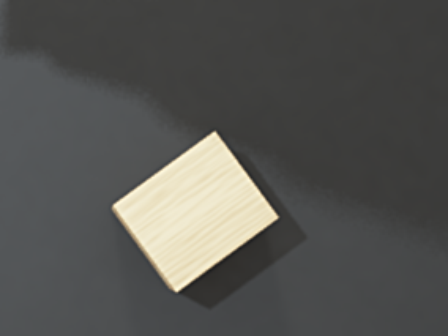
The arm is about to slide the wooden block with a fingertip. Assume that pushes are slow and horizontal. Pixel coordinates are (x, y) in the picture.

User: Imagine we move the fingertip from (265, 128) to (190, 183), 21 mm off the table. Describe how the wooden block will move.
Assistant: It slides, and turns counterclockwise by about 20° (seen from above).
